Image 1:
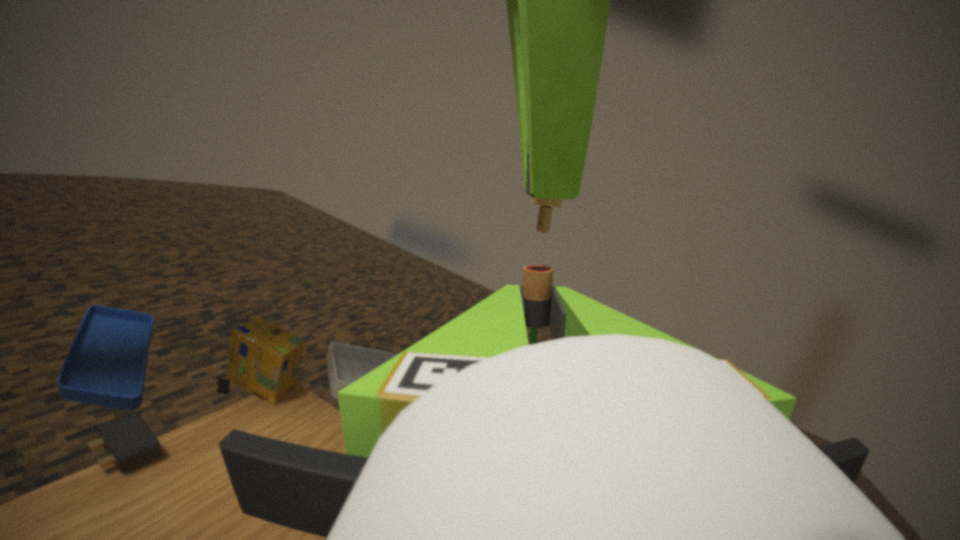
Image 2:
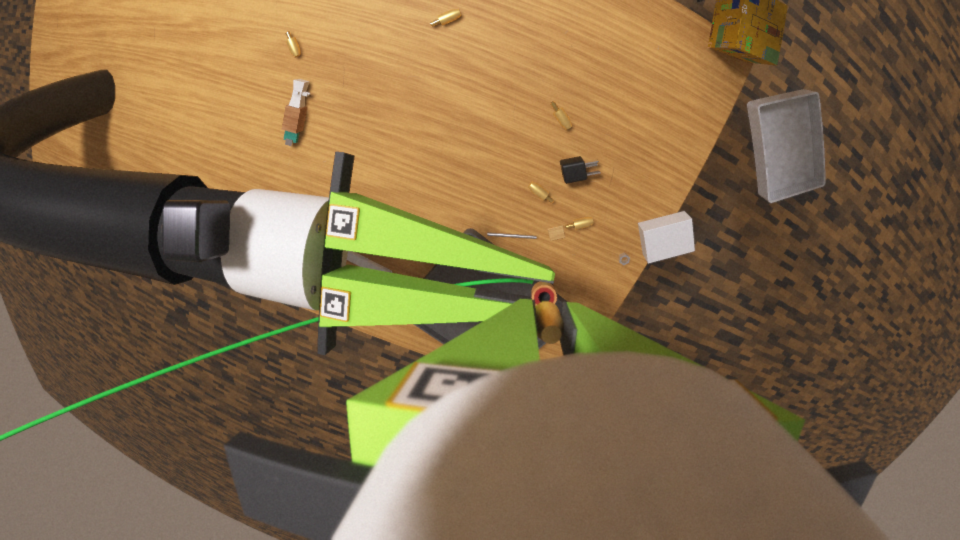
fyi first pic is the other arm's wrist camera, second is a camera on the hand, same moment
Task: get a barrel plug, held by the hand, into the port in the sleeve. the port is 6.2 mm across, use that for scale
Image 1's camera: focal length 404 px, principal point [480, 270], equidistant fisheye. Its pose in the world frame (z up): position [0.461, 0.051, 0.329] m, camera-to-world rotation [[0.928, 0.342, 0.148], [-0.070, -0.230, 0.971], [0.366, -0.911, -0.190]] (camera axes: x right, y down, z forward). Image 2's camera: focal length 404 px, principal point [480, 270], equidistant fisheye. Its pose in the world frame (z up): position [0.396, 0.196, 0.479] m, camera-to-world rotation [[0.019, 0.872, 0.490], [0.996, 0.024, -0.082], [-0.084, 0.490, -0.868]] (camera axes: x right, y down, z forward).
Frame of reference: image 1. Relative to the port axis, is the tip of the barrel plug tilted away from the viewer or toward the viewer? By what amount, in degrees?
4° toward
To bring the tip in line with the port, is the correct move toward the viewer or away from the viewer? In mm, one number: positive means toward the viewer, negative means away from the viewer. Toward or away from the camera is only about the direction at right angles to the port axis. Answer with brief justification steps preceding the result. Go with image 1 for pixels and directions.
Image 1: tip at [542, 232], port at [538, 268]
Image 2: tip at [543, 306], port at [544, 297]
Let g be the gap along the axis, d the offset away from image 1's camera, and s the offset to the right in image 1
s ≈ 0.9 mm
In image 1 it looks 14.9 mm out along the axis: 0.97 g + 0.25 d = 14.9
In image 2 it looks -1.0 mm across the axis (right is positive): 0.9 d - 0.44 s = -1.0
Solving: g = 15.5 mm, d = -0.7 mm
So: -0.7
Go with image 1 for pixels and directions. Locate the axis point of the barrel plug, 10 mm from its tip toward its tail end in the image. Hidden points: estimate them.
[545, 208]
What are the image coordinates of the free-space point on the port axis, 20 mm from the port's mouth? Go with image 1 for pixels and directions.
[541, 221]
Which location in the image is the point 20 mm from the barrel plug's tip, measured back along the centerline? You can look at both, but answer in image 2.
[547, 322]
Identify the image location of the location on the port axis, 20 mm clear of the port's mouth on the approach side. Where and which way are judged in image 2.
[546, 307]
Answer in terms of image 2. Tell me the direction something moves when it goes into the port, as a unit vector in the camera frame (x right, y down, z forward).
[0.11, -0.16, 0.98]
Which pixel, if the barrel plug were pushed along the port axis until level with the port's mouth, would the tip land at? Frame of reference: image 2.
[542, 298]
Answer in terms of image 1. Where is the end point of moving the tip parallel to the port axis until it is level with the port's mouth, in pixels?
[540, 269]
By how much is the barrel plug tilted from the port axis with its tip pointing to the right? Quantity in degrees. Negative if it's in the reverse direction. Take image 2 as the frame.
-3
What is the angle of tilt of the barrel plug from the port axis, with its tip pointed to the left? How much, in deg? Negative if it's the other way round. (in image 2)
3
